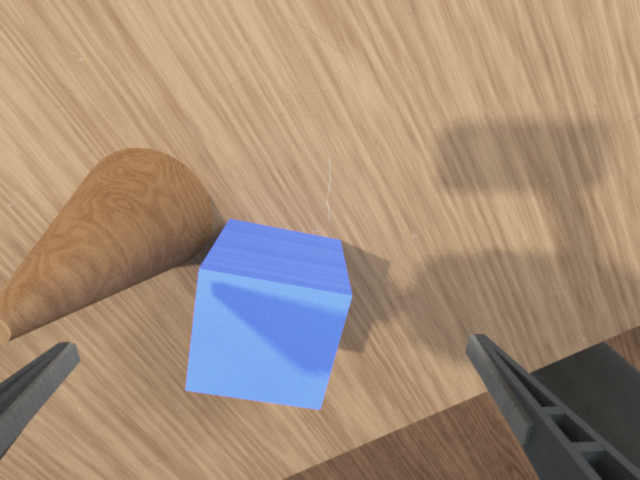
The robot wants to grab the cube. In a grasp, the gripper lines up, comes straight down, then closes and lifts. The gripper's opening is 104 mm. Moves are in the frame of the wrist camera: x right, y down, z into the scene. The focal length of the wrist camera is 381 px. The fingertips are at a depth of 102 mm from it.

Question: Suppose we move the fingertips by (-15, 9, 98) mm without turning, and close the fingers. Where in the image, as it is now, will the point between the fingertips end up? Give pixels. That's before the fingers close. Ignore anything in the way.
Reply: (267, 311)

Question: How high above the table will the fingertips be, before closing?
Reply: 33 mm

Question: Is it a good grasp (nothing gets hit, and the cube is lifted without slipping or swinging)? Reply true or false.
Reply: true

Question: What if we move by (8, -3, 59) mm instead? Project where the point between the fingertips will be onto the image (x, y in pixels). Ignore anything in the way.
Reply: (309, 301)

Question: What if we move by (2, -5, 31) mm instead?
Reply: (292, 309)

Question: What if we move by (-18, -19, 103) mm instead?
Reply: (263, 257)

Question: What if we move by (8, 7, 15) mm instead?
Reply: (308, 356)
